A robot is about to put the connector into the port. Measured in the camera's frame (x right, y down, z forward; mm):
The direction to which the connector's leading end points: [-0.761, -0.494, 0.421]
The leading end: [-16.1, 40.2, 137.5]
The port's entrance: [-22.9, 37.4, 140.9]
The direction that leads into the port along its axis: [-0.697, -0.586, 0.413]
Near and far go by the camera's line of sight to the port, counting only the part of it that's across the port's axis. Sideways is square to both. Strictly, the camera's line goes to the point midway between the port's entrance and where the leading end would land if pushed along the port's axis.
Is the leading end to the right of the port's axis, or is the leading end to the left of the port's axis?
right
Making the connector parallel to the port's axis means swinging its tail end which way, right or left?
left
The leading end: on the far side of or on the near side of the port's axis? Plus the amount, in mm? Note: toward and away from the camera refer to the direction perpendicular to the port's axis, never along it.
1 mm to the near side
